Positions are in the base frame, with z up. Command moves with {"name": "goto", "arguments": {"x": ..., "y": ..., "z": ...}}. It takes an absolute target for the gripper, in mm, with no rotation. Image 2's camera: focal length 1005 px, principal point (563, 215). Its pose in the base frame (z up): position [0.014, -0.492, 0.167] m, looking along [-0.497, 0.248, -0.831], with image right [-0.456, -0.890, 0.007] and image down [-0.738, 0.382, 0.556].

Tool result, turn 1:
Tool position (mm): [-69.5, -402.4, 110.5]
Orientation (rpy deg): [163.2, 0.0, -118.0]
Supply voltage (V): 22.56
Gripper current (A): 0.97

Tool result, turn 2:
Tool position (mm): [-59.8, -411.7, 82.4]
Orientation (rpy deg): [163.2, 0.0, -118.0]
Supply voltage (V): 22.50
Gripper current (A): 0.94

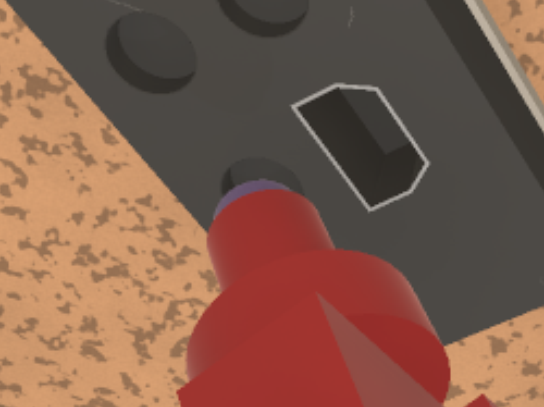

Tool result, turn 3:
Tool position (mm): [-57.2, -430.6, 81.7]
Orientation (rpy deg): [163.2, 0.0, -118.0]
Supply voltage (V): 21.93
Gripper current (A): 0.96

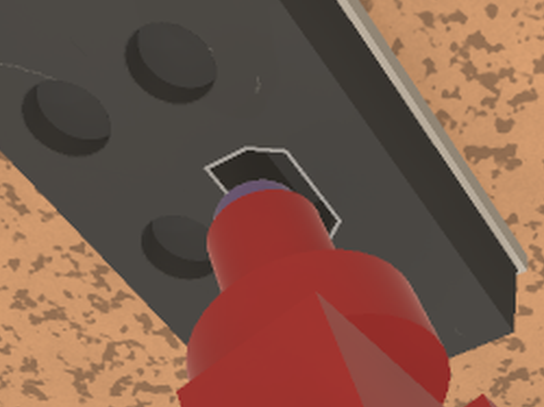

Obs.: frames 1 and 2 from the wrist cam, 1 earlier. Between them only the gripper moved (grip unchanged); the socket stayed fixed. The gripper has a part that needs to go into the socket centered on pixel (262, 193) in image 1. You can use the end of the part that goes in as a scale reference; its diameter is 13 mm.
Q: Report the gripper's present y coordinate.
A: -430.6
